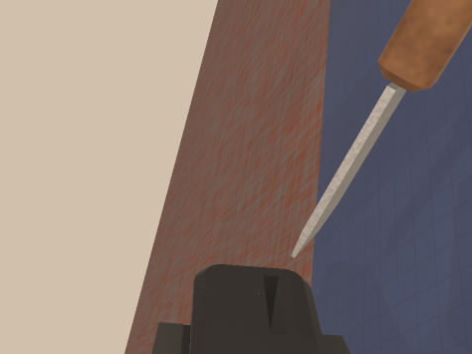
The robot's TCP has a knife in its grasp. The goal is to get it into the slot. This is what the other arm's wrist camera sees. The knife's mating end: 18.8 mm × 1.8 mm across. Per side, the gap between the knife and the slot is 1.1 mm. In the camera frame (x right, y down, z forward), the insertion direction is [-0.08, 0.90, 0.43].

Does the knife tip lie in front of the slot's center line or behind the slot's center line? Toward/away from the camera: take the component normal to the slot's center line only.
Behind

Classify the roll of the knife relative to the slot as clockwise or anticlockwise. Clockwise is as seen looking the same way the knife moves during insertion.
Clockwise

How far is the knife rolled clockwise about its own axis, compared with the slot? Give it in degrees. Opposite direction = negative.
30

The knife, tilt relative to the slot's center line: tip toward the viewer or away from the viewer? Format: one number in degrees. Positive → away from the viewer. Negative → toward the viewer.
1

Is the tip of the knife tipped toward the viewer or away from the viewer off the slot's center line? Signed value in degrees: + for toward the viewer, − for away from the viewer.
-1

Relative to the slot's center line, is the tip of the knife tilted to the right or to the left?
Left

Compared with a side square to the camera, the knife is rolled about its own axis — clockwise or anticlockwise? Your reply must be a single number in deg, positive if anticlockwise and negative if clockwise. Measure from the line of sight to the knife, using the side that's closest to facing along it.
-6
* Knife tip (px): (305, 243)
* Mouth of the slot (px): (274, 303)
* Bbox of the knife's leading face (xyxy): [291, 229, 318, 258]
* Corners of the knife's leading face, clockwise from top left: (315, 229), (318, 231), (294, 258), (291, 255)
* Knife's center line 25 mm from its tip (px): (358, 153)
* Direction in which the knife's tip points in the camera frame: [-0.36, 0.80, 0.47]
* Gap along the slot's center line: 0.0143 m
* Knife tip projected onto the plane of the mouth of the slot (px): (296, 293)
